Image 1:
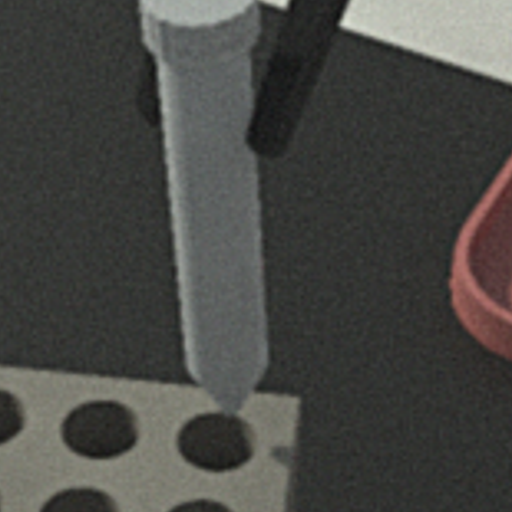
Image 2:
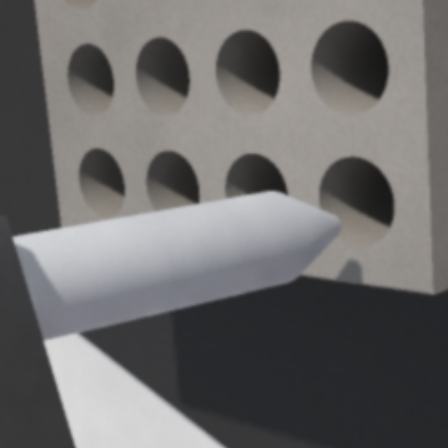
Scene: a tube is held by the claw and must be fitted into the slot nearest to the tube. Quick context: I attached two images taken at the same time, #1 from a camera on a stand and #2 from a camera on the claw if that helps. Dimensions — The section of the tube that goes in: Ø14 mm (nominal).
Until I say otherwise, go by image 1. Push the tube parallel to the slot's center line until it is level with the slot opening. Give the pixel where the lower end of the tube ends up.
(230, 436)

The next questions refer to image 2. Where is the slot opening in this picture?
(355, 201)

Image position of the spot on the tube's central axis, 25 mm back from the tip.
(213, 250)

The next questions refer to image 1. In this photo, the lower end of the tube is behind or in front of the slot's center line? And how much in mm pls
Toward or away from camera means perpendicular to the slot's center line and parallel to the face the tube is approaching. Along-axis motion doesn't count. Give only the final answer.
1.2 mm behind

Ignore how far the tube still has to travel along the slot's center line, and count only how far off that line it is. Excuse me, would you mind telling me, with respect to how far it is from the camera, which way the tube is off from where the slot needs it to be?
Too far from the camera

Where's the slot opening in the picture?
(217, 441)

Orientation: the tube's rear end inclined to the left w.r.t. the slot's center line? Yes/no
yes

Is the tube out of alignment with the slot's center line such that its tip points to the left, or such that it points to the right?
right

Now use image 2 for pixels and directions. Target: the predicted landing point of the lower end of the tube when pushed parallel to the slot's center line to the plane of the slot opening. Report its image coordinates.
(363, 215)

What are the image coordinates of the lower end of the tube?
(332, 225)

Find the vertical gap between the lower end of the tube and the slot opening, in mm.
7.5

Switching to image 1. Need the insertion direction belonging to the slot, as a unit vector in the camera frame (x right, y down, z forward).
[-0.03, 0.75, 0.67]

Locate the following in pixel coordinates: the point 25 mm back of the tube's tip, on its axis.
(223, 310)

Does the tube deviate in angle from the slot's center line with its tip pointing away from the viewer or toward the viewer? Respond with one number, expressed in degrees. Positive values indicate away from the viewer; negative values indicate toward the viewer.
1

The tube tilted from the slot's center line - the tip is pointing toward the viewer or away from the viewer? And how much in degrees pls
1° away

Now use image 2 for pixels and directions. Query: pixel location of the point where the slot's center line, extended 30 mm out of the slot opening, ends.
(221, 242)

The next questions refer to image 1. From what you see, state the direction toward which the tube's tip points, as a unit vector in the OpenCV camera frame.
[0.04, 0.73, 0.68]

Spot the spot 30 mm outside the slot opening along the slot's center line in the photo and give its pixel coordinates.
(219, 323)

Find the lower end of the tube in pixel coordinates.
(231, 408)

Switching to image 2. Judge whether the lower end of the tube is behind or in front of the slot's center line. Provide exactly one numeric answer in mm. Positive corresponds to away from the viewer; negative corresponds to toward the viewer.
-0.7
